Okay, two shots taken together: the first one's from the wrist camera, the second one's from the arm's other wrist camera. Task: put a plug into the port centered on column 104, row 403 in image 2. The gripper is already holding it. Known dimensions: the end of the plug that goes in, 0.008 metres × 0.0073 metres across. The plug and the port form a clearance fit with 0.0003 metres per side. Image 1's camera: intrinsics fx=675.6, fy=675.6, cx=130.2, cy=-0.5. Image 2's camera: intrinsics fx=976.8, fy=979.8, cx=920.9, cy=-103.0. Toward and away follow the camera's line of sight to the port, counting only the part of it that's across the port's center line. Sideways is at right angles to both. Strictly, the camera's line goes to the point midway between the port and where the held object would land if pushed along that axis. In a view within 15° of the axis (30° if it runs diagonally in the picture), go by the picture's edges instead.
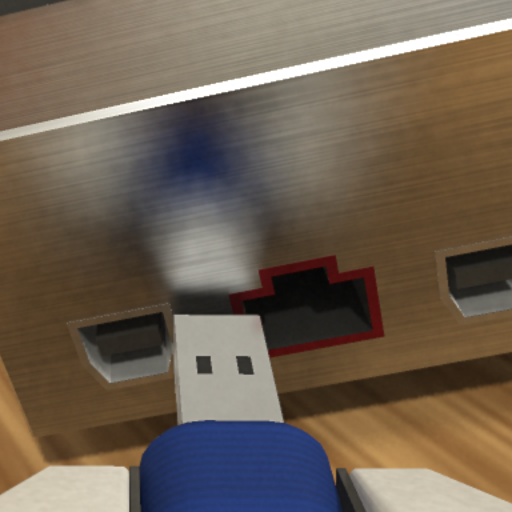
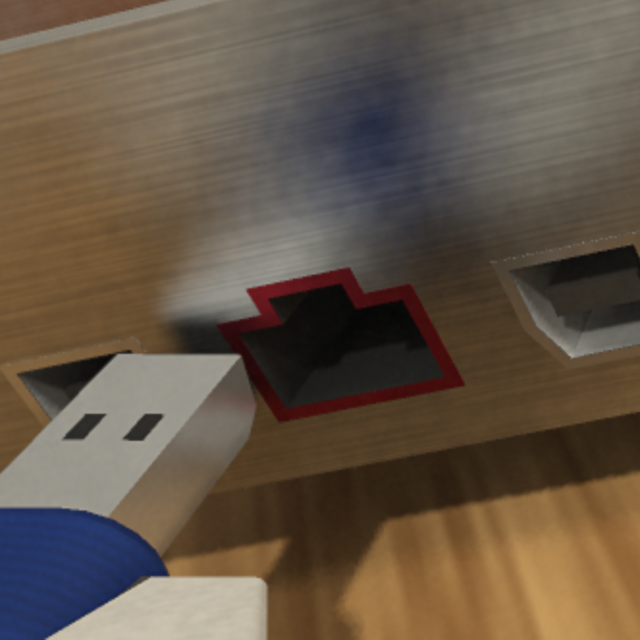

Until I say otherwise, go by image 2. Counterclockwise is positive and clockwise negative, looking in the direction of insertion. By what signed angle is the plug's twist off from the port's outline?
-15°

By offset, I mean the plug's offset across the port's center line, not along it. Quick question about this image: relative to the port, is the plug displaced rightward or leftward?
It's displaced rightward.

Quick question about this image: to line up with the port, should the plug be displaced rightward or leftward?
It should be displaced leftward.

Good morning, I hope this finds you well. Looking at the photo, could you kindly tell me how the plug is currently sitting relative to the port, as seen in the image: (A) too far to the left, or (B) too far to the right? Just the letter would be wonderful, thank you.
B

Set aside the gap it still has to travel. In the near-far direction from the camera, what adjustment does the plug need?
Move it farther from the camera.
